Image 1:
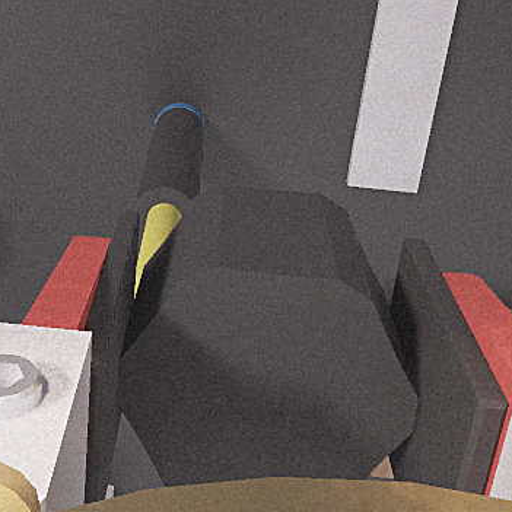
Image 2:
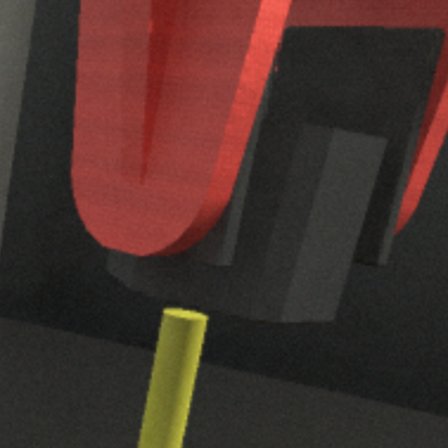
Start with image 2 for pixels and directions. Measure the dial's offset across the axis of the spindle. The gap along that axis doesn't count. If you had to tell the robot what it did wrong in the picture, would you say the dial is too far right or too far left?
I'd say it's too far right.

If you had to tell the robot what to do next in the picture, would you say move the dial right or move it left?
I'd say move it left.

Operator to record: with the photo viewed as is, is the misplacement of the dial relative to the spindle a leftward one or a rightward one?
Rightward

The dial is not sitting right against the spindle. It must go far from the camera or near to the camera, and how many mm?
Far from the camera, by 21 mm.

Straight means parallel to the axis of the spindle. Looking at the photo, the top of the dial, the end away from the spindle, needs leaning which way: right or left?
left

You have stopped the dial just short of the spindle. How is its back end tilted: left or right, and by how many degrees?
Right, 3°

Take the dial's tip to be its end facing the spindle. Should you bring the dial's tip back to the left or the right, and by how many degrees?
The right, 3°
